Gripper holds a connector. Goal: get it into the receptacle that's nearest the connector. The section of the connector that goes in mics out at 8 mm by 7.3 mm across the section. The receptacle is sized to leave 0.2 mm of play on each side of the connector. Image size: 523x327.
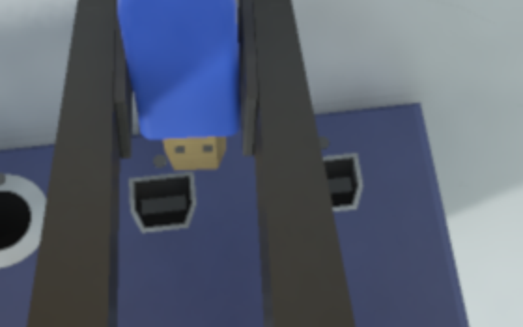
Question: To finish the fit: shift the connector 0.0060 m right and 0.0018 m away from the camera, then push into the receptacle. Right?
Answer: Not yet. That move goes the wrong way. Twist the connector 3° counterclockwise, as seen from its back end. Shift the connector 0.0060 m left and 0.0018 m away from the camera. Then guide it straight in.
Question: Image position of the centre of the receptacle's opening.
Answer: [163, 202]
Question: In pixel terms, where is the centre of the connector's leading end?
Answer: [195, 145]
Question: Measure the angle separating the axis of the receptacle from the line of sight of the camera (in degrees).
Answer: 27°
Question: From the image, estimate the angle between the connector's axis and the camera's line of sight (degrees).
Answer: 29°
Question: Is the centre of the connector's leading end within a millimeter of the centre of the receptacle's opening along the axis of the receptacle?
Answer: no
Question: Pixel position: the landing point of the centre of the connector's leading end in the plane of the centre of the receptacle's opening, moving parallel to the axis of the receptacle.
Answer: [206, 204]
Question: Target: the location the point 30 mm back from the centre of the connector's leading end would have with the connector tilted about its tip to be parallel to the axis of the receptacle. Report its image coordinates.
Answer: [171, 13]
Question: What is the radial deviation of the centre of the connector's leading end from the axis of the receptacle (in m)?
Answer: 0.0063 m
